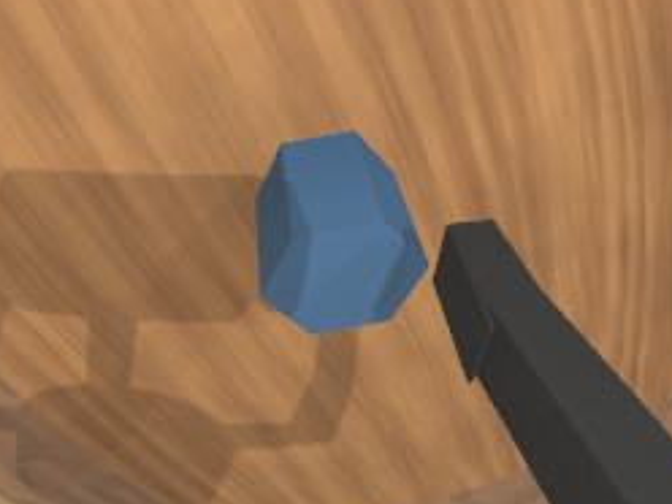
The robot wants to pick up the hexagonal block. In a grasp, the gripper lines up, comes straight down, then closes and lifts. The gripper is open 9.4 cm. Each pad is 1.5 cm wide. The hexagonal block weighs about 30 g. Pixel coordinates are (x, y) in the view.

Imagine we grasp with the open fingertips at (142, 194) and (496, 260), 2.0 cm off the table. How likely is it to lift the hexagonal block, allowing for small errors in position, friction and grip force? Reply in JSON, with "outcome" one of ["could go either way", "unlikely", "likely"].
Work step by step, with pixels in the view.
Way in: clear.
The fingers overlap it by 1.6 cm from their tips.
Width at the pads: 3.2 cm
Once gripped, the pads press on it head-on.
Weight: about 30 g
Center of mass: (334, 231), 0.0 cm horizontally from the middle of where it's gripped
The pads can hold that.
Answer: {"outcome": "likely"}
